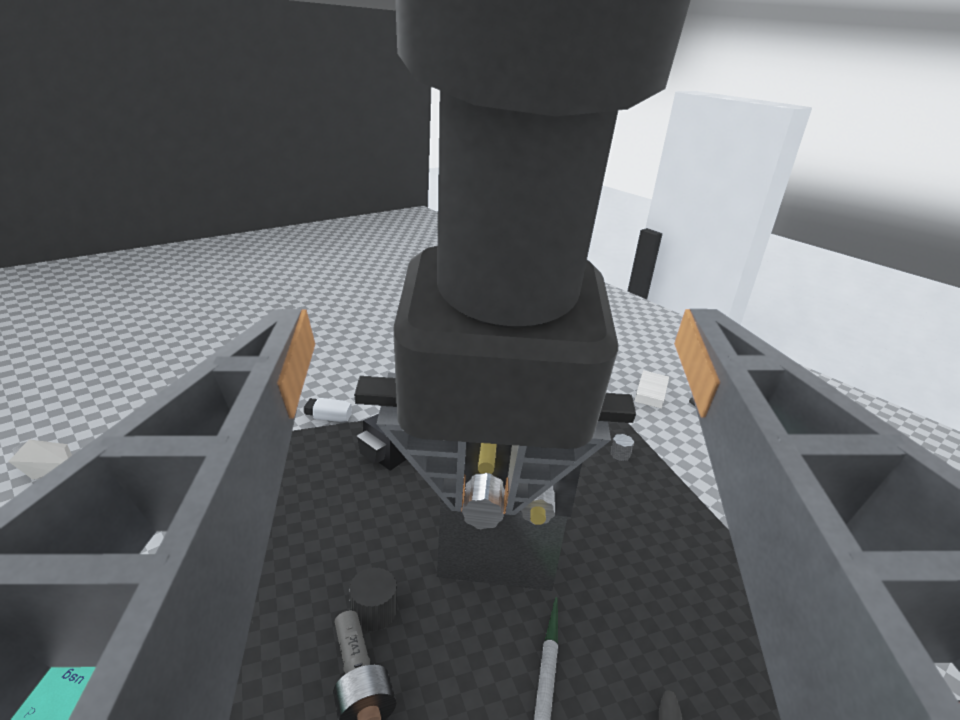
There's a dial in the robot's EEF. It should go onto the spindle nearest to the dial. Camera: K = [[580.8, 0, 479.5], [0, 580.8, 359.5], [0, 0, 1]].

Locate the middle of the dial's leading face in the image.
(485, 487)
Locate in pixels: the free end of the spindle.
(486, 468)
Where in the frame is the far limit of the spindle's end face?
(485, 475)
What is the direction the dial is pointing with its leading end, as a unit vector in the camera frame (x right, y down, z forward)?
[0.09, -0.49, 0.87]
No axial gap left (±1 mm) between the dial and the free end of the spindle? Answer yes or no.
no
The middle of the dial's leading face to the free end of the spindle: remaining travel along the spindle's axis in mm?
20.4 mm
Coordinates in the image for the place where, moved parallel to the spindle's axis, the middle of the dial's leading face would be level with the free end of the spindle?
(488, 459)
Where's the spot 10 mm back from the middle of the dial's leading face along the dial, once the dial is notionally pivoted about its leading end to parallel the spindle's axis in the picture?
(483, 503)
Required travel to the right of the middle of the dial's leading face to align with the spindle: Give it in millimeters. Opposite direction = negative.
-0.8
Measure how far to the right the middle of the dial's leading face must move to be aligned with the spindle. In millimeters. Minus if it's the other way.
-0.8
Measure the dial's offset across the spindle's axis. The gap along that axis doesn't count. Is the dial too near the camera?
Yes
